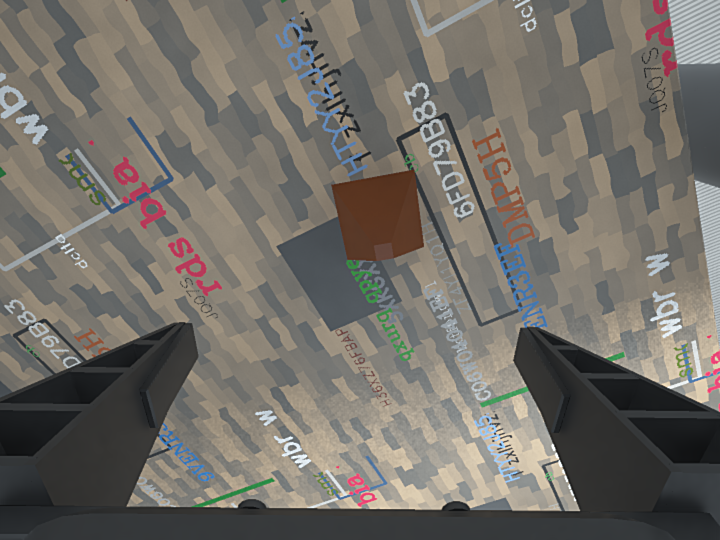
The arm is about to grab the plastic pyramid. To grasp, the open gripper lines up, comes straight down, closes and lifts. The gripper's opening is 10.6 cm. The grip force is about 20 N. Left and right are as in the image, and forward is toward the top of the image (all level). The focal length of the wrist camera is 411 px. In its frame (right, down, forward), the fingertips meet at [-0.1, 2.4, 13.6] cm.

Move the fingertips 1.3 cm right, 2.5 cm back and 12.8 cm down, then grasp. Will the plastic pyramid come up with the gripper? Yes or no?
Yes

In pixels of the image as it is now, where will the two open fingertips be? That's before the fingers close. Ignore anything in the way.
[295, 253] and [461, 256]
